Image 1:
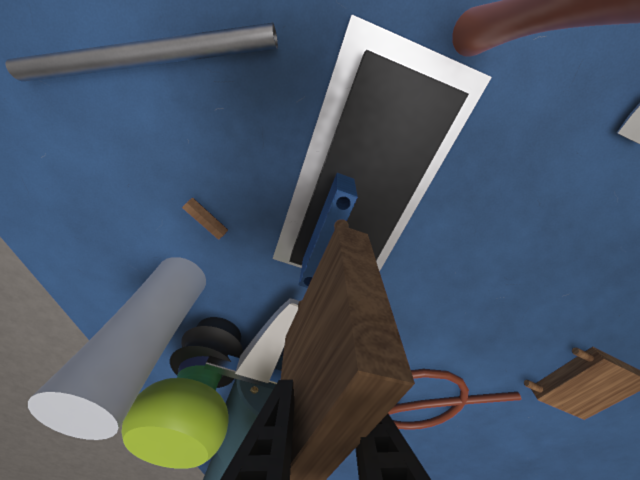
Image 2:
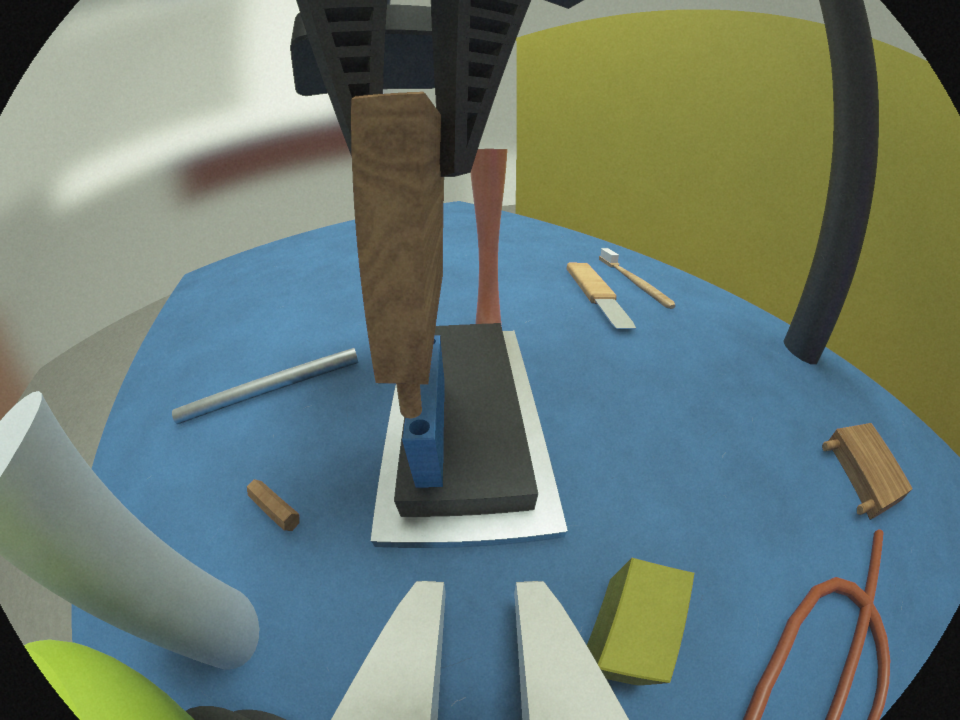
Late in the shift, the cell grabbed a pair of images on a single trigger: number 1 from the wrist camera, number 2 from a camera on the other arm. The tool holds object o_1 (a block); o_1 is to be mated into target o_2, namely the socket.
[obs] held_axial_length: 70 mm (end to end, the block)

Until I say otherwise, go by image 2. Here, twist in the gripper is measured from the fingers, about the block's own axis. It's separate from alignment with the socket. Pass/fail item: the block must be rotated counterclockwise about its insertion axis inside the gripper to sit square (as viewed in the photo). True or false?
True

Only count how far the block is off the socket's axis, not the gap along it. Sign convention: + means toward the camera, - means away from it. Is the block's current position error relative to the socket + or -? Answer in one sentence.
The error is +.

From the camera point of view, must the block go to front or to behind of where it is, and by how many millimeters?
To behind, 4.8 mm

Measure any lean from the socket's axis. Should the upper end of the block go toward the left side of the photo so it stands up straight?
Yes
